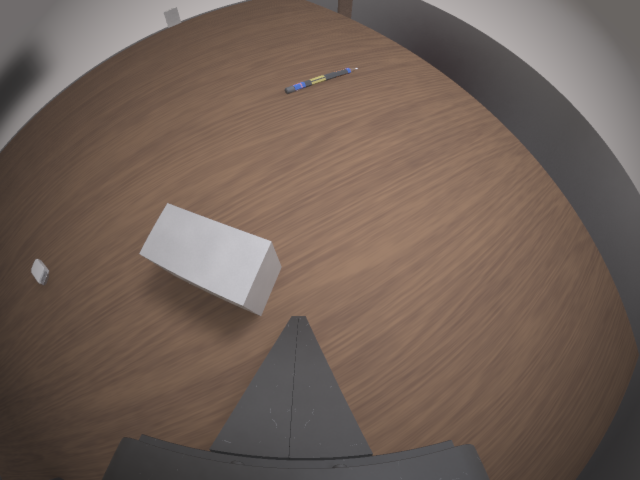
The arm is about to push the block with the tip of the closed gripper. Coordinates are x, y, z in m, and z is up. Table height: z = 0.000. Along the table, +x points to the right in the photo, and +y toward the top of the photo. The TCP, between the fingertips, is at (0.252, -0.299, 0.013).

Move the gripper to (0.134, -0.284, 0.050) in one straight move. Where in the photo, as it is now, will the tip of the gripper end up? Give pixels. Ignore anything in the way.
(118, 274)

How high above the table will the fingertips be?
0.050 m

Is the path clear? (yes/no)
no

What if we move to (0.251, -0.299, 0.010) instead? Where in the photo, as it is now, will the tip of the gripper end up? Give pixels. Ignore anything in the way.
(296, 319)

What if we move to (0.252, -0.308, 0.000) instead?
(299, 333)

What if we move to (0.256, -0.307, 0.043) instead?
(301, 328)

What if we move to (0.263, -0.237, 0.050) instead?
(317, 205)
